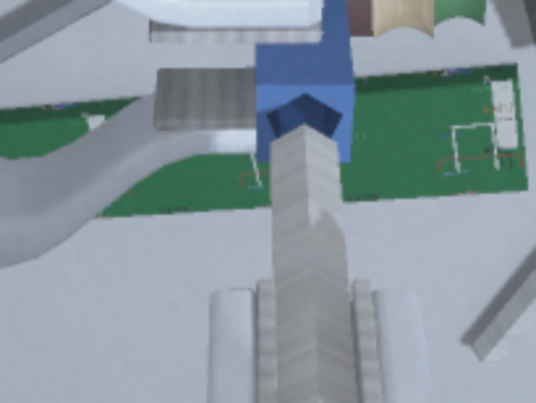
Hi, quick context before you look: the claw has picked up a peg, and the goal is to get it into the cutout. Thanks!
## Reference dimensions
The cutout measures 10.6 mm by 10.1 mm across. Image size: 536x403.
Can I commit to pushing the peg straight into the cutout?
Yes. It's lined up and straight, so guide it straight in.
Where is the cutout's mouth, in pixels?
(304, 124)
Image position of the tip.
(303, 151)
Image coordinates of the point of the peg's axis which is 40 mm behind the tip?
(315, 384)
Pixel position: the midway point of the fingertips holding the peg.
(311, 316)
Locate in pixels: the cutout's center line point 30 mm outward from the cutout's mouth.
(312, 281)
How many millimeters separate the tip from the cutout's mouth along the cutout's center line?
5.6 mm
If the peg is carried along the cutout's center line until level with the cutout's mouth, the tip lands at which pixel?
(302, 125)
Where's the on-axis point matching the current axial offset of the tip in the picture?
(305, 150)
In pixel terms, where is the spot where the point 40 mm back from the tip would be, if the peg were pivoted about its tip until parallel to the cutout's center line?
(315, 384)
